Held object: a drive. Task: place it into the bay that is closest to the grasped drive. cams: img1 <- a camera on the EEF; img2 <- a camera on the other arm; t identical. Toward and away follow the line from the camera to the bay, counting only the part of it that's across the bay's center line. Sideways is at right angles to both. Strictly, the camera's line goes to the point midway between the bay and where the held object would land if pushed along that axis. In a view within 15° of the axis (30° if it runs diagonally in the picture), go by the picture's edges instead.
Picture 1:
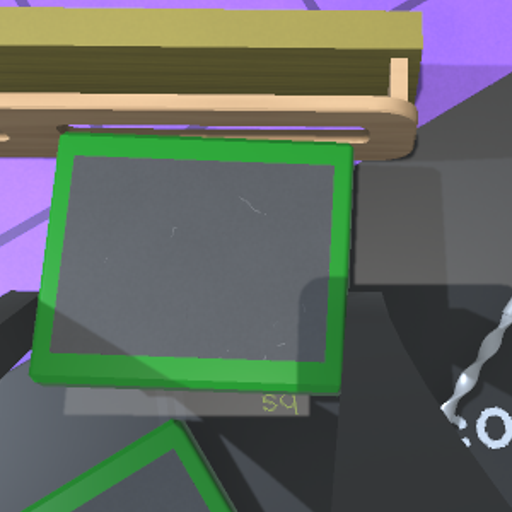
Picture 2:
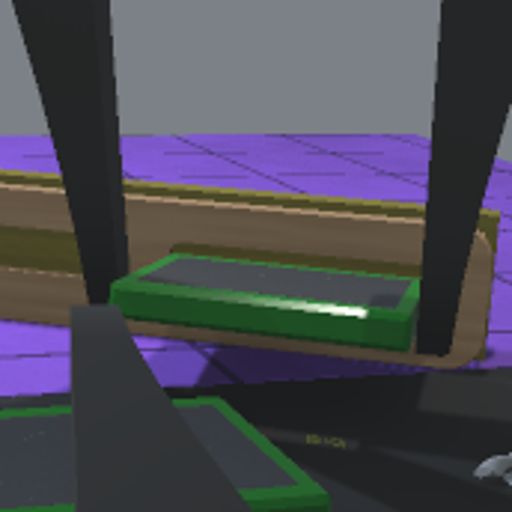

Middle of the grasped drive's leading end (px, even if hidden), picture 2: (297, 281)
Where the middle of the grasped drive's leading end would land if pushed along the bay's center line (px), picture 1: (209, 135)
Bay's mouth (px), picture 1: (215, 134)
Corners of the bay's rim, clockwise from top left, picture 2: (170, 241), (447, 267), (443, 314), (168, 286)
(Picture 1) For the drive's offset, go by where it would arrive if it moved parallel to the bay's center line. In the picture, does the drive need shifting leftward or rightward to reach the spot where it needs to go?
It needs shifting rightward.
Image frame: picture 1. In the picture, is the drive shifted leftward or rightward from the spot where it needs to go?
It's shifted leftward.
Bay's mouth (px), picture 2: (303, 277)
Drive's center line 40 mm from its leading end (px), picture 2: (260, 311)
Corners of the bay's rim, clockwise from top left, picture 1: (52, 124), (369, 127), (369, 143), (68, 141)
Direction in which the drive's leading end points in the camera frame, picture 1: [0.03, -0.96, 0.27]
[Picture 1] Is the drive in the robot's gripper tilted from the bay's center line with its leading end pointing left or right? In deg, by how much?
Right, 2.6°
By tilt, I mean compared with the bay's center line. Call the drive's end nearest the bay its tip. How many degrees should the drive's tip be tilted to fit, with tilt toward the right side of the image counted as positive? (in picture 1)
-2.6°
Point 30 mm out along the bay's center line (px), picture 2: (282, 312)
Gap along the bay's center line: 1.2 mm
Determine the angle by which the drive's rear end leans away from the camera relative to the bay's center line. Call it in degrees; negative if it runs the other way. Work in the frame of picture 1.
-4.7
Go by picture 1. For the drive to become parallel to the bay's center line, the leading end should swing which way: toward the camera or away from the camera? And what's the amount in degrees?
Toward, 4.7°
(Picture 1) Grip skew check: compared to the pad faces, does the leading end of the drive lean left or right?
Right
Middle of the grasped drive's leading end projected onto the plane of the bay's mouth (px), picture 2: (297, 280)
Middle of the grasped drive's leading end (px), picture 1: (209, 141)
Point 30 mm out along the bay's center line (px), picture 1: (209, 294)
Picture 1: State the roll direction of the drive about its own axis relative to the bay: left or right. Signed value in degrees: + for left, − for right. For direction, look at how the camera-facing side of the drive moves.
0.0
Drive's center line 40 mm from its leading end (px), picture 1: (191, 354)
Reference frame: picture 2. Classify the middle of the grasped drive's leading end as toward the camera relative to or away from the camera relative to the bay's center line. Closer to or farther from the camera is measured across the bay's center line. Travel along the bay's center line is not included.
Away
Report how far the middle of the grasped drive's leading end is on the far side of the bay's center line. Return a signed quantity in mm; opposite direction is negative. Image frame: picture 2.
1.2
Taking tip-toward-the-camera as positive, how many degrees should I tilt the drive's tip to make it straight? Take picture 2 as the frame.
3.7 degrees
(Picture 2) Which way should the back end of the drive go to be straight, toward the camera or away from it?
Away from the camera, by 3.7°.
